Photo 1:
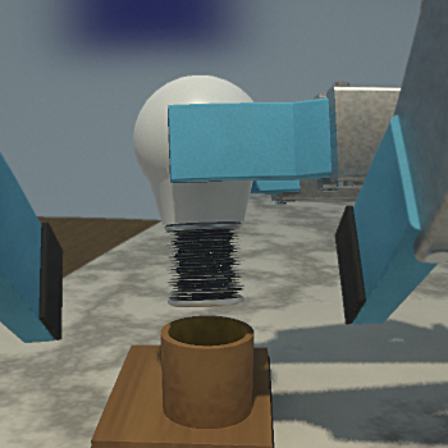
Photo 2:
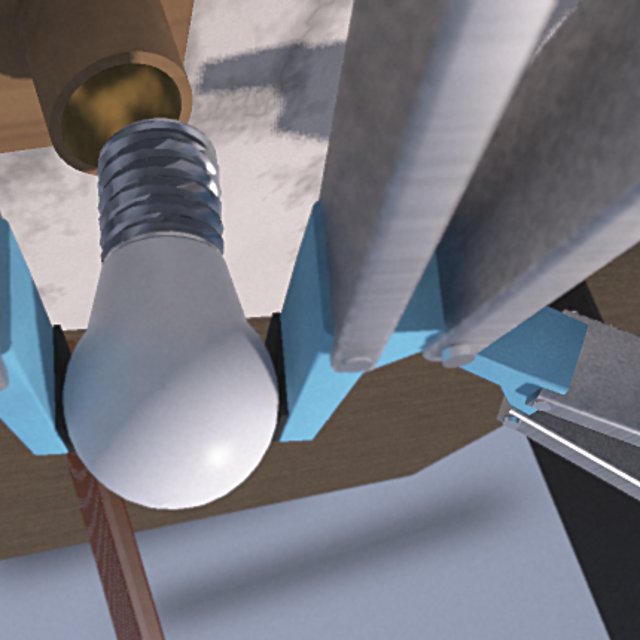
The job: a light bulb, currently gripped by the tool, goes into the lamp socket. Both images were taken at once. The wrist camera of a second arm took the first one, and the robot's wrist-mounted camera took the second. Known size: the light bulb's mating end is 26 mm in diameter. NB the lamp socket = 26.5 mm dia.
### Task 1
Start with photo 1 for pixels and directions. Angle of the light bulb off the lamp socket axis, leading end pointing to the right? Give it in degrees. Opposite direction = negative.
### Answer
2

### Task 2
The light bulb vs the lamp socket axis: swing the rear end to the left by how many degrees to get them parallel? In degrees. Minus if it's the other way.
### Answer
-2

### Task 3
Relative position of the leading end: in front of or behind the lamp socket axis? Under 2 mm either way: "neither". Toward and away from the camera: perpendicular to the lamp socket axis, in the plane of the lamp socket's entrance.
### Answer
In front

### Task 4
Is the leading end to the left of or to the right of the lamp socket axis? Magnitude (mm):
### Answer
0 mm

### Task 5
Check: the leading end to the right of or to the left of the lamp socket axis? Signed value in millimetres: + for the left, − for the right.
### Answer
0

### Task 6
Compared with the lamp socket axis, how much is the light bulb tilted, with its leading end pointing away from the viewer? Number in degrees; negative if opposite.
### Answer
-13

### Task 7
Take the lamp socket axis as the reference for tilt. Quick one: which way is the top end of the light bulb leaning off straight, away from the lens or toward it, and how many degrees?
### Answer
Away from the lens, 13°

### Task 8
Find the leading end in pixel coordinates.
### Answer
(206, 303)

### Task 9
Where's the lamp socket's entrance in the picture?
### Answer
(207, 331)

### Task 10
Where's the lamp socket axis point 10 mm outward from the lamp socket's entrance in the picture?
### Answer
(207, 302)

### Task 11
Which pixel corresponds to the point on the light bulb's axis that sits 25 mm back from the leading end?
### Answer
(203, 226)

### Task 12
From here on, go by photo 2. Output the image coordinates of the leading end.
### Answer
(157, 161)

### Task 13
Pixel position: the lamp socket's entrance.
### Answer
(122, 119)

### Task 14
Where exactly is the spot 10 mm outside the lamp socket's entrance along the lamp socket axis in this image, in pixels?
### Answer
(135, 159)

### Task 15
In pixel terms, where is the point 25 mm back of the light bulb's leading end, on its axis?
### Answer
(163, 271)

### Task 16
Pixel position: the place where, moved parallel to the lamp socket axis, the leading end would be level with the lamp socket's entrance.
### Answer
(142, 117)

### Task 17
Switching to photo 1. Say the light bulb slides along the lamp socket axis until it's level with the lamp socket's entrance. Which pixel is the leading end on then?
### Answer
(206, 336)
